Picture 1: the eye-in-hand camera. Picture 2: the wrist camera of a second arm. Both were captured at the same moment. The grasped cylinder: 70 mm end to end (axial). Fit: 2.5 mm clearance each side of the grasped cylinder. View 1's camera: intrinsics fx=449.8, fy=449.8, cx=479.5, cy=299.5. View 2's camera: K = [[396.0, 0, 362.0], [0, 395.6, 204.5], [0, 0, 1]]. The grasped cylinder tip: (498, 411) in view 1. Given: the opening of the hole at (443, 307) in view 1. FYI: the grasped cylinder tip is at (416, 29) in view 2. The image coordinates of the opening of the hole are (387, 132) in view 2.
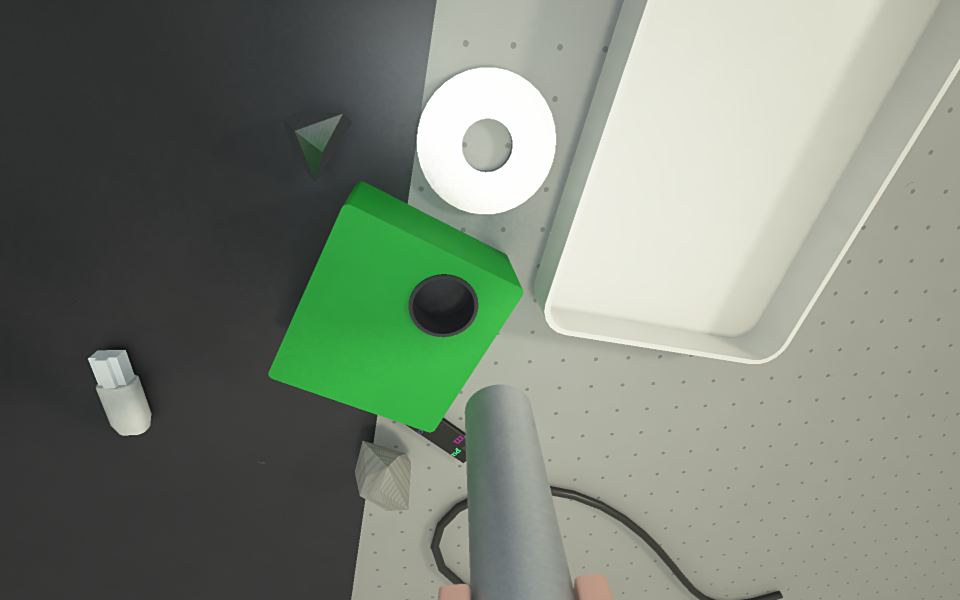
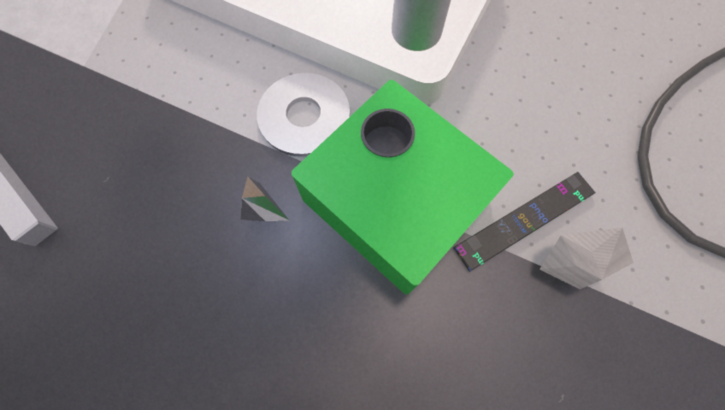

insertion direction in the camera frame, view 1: [-0.11, -0.45, 0.89]

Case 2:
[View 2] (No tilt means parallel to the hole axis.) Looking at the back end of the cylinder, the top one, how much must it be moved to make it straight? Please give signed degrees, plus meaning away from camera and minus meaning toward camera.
+3°

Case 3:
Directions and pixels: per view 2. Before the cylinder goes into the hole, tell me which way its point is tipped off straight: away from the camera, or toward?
Away
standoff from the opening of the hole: 55.8 mm
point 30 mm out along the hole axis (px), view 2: (392, 96)

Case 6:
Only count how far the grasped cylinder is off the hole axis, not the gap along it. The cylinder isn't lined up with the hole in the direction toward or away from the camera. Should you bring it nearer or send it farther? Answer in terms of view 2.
Nearer

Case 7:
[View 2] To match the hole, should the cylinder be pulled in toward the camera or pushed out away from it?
Pulled in
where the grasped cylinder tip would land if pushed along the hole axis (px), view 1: (477, 316)
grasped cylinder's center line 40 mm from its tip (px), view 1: (515, 544)
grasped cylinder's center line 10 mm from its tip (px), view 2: (420, 9)
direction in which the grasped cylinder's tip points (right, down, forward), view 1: [-0.05, -0.46, 0.89]
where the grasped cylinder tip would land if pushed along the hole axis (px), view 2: (402, 111)
